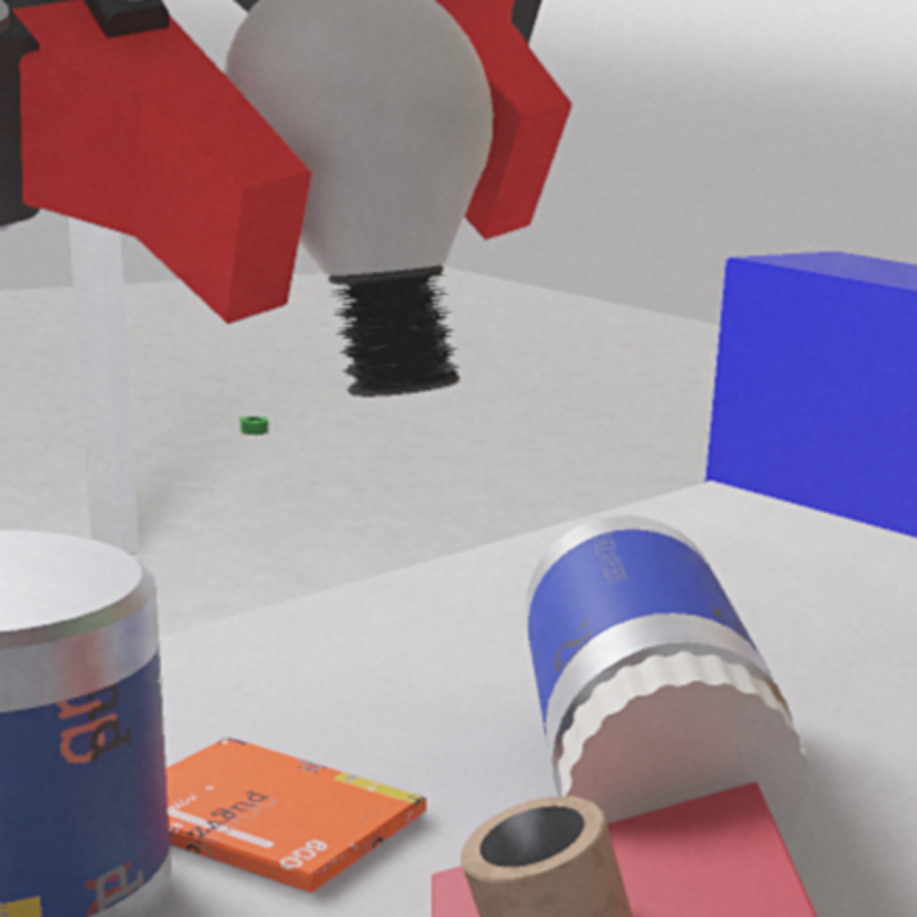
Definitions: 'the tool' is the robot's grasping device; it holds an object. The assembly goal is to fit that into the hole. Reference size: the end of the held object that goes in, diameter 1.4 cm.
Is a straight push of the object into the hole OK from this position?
No. Swing the object's tail end 8 degrees left and 5 degrees toward the camera, pivoting on its leading end. Move the object 1.5 mm left and 3.3 mm away from the camera. Then guide it straight in.

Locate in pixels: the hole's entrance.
[532, 835]

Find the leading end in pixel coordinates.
[405, 388]

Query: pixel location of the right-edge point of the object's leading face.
[461, 381]

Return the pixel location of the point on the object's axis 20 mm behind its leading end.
[377, 216]

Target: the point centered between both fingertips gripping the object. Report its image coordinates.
[406, 209]

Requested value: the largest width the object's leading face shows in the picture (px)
113

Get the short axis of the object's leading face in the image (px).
13

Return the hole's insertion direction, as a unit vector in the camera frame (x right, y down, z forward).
[0.20, 0.89, 0.41]

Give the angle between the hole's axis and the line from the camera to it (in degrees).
60

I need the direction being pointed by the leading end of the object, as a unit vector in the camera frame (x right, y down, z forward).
[0.09, 0.95, 0.31]

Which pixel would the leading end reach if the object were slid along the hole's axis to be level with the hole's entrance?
[546, 843]

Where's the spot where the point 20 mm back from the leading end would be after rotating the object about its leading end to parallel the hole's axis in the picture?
[353, 220]
